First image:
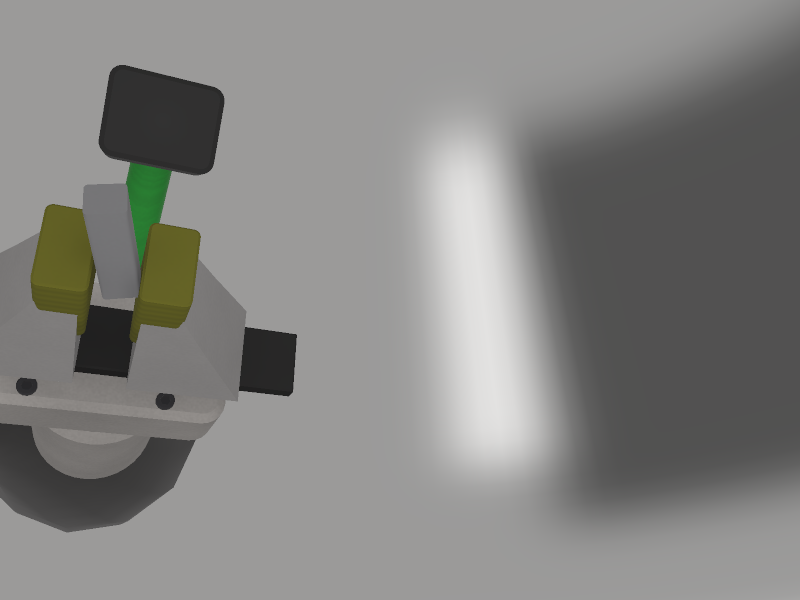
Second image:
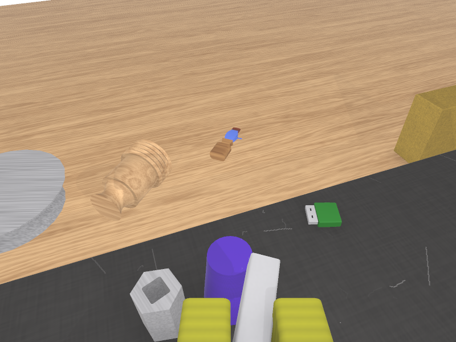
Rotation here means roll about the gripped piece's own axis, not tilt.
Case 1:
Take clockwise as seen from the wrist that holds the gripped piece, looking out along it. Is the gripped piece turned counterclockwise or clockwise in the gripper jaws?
clockwise
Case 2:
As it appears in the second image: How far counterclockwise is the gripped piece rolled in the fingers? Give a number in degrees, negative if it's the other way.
-6.9
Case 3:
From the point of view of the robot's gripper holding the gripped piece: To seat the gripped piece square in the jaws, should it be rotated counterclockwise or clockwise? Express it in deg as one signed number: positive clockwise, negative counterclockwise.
-6.9
